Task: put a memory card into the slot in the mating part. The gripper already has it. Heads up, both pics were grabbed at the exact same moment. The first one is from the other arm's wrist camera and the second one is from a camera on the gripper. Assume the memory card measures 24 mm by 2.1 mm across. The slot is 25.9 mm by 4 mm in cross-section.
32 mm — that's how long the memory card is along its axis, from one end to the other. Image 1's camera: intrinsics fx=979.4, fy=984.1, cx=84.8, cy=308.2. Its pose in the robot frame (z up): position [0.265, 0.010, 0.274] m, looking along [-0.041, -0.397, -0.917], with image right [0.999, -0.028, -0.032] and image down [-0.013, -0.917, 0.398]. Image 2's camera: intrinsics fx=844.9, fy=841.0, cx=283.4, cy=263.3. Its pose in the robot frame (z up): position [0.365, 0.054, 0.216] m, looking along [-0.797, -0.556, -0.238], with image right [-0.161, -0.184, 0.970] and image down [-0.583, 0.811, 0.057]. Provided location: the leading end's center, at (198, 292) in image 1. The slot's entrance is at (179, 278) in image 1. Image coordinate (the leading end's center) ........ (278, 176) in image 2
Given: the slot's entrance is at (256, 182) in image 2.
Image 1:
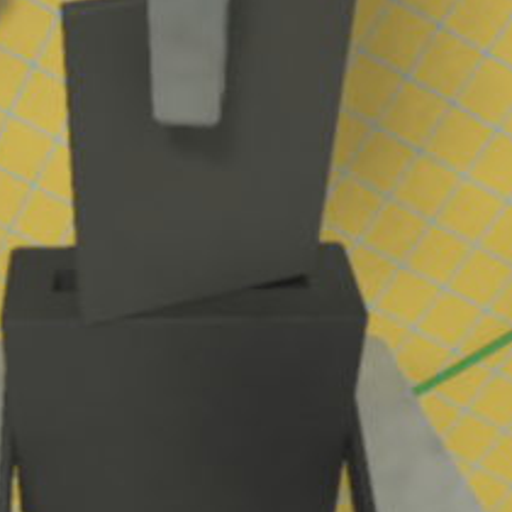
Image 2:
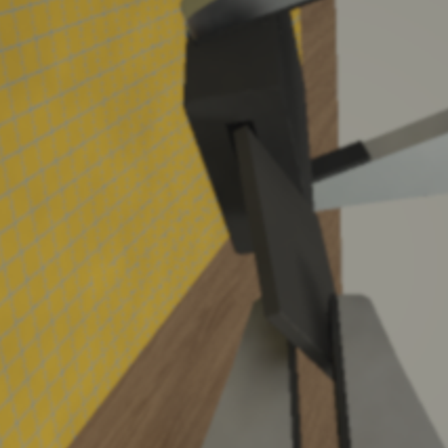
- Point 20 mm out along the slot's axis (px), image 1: (184, 95)
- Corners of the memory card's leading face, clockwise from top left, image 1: (78, 312), (304, 260), (314, 272), (85, 326)
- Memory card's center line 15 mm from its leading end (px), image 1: (204, 165)
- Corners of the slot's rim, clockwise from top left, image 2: (225, 123), (252, 119), (283, 232), (259, 235)
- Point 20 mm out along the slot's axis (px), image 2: (258, 289)
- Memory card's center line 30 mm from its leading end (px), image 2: (313, 343)
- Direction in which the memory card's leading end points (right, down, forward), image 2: [-0.15, -0.78, 0.60]
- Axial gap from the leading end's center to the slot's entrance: 0.9 mm
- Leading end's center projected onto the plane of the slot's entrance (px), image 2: (278, 171)
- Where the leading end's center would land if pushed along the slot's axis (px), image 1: (198, 299)
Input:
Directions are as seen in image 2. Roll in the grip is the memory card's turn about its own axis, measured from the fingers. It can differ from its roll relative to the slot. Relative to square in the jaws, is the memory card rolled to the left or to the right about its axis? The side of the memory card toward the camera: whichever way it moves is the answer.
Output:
Left
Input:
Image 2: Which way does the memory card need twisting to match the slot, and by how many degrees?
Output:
Clockwise, 17.4°
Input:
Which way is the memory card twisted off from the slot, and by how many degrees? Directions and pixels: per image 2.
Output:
Counterclockwise, 17.4°
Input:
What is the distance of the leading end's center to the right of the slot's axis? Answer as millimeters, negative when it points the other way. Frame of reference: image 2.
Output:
3.4
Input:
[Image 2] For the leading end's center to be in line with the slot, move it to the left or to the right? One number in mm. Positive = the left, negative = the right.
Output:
3.4
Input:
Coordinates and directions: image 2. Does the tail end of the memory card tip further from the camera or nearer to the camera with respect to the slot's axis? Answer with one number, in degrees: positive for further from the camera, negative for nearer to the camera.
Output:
-0.9
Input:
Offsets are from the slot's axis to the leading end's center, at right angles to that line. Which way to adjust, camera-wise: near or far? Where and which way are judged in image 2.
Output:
Far.
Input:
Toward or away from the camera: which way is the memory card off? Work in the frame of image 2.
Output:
Toward the camera
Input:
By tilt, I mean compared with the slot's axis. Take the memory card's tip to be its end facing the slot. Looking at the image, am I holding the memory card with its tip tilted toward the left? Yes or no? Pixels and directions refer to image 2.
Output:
Yes
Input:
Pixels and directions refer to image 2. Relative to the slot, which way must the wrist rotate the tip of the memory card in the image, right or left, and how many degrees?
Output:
Right, 6.7 degrees
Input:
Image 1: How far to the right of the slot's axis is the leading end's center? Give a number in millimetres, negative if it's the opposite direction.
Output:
1.9
